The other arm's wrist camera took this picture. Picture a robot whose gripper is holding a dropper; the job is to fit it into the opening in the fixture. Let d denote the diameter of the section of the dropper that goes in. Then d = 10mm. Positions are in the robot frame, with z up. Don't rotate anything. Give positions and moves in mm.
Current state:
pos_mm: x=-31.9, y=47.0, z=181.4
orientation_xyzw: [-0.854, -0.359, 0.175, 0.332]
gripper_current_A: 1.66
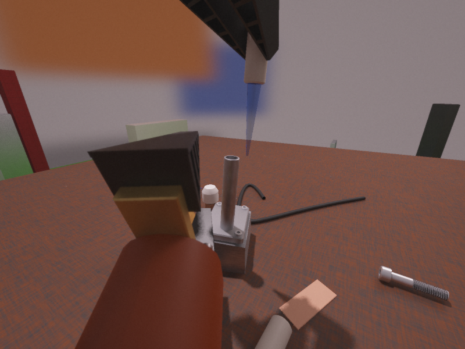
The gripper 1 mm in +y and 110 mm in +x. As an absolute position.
x=78.1, y=48.0, z=181.4
